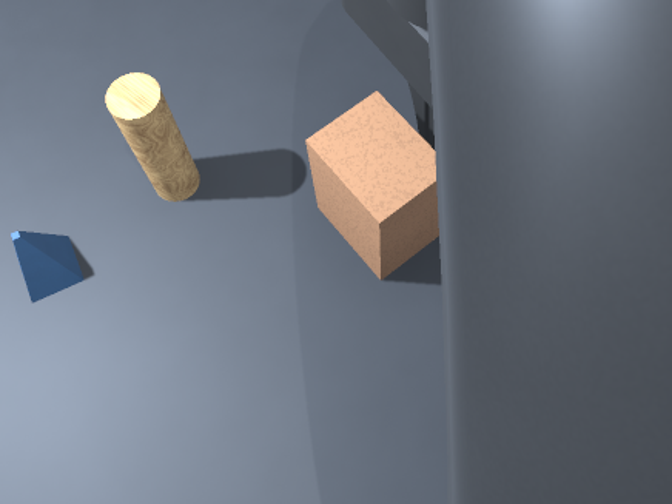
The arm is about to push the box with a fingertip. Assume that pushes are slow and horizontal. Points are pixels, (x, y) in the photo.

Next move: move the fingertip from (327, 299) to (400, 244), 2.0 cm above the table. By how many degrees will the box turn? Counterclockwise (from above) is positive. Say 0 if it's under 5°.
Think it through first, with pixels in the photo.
In the photo, it goes mostly right.
The center of mass is at (379, 189). Projected to the push's height, it's at (379, 207).
The push's line passes below the center of mass.
Pushing right, below the center of mass, turns it counterclockwise.
Answer: 28
